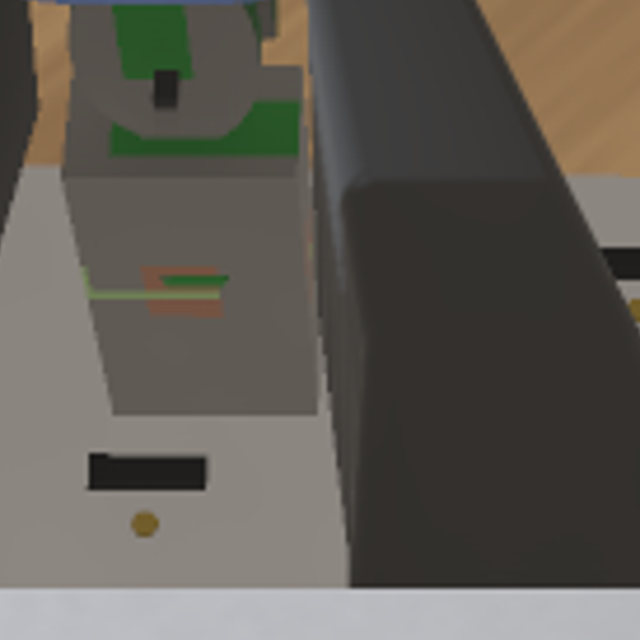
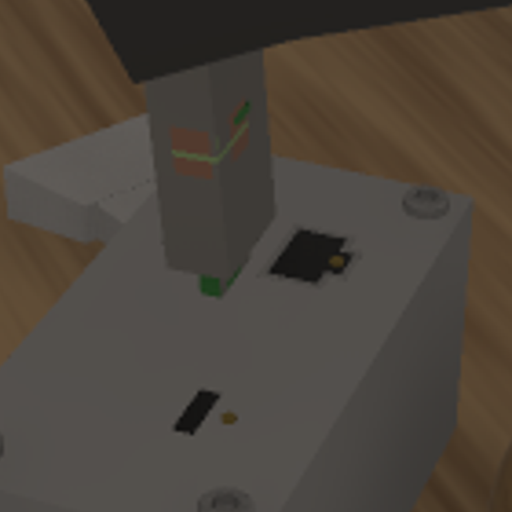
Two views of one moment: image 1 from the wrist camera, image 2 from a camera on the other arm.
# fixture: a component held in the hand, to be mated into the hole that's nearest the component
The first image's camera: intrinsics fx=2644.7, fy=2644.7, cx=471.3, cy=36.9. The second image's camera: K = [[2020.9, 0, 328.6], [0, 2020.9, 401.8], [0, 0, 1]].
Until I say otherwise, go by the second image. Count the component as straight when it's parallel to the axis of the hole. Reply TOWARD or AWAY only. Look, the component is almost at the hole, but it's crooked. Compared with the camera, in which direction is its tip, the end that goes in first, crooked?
AWAY
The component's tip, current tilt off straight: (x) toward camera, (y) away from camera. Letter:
y
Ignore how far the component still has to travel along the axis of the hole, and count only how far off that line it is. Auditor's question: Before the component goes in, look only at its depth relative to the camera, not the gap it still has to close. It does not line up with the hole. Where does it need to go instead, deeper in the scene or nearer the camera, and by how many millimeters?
Nearer the camera, 5 mm
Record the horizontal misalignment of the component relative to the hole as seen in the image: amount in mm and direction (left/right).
4 mm right
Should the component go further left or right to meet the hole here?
left
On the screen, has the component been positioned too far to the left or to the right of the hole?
It has been positioned too far to the right.
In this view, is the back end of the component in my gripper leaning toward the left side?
Yes
